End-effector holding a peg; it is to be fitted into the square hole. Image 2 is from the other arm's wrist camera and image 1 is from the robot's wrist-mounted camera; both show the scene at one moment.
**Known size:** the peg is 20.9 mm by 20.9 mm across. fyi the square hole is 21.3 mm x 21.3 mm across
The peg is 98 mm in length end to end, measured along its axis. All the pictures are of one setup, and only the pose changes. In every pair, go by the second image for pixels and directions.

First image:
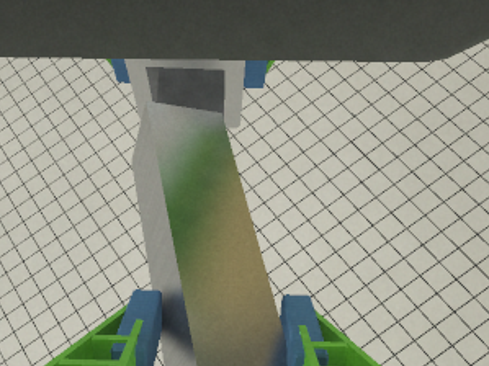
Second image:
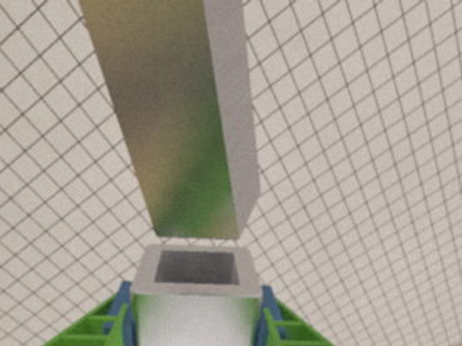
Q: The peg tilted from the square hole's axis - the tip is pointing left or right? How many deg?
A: 12.9 degrees right
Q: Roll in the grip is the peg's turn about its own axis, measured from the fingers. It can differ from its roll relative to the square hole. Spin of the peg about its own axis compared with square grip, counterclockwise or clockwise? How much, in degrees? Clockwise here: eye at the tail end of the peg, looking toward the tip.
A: 19.1 degrees clockwise
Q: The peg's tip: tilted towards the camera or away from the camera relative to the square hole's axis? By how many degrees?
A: 13.3 degrees away
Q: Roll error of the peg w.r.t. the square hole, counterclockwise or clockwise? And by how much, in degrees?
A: 20.6 degrees clockwise
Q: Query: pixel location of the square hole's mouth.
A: [197, 266]

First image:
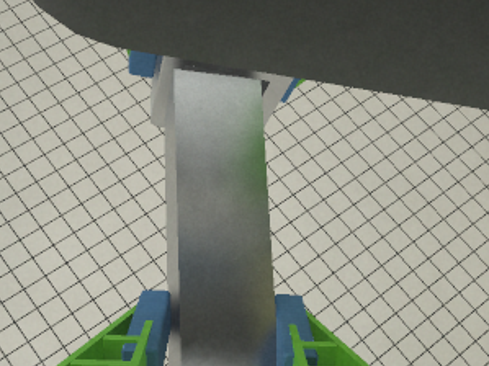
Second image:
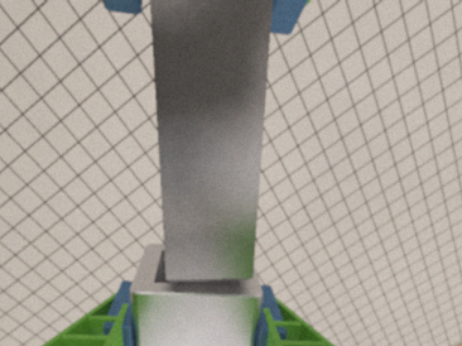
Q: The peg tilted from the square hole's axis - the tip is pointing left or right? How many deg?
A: 2.2 degrees right
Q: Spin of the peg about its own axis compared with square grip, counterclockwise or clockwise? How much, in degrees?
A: 12.3 degrees clockwise
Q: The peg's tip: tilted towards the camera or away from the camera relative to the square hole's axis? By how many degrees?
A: 0.0 degrees
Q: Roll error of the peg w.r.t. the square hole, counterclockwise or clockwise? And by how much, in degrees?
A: 2.4 degrees counterclockwise
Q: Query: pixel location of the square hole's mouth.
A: [197, 266]
